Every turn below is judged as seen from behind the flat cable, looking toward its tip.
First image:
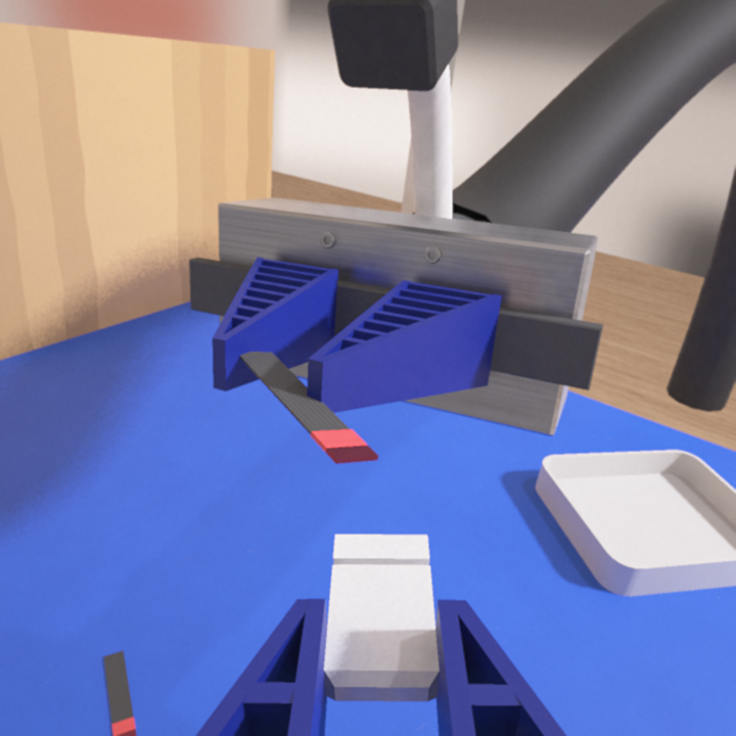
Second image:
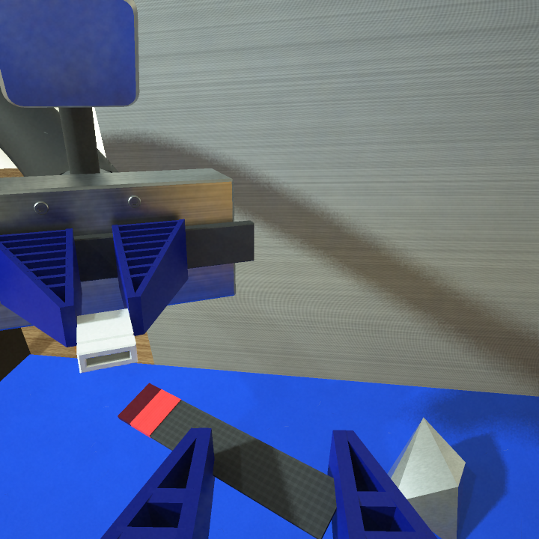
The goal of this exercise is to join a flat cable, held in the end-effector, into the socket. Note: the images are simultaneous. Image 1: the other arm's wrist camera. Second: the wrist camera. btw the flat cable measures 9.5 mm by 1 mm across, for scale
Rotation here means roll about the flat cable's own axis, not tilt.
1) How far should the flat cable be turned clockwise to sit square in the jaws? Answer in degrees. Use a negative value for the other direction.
19.2
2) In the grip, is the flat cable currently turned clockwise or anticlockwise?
anticlockwise
